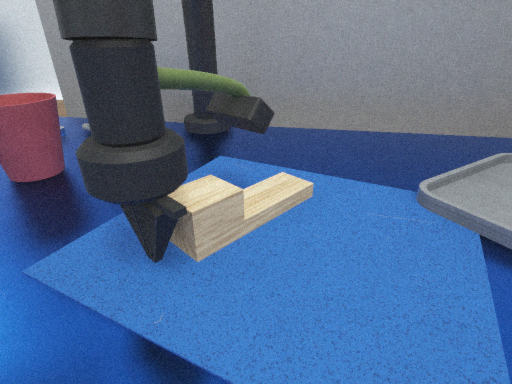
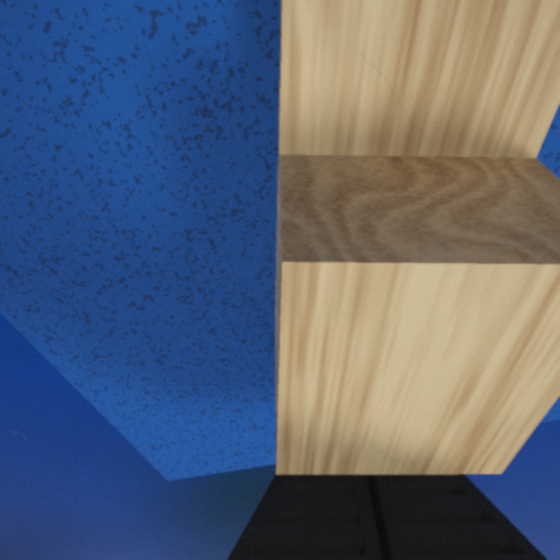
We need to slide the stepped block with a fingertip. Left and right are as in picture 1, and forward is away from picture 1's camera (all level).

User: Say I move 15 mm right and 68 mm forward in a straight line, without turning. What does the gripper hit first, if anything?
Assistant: The stepped block
